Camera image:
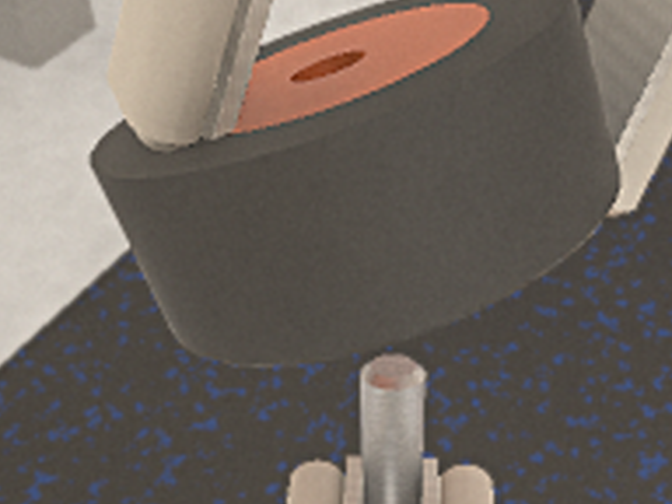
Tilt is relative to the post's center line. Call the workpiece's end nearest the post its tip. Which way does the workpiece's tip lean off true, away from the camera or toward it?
Toward

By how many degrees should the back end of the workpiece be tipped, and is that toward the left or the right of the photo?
20°, toward the right.
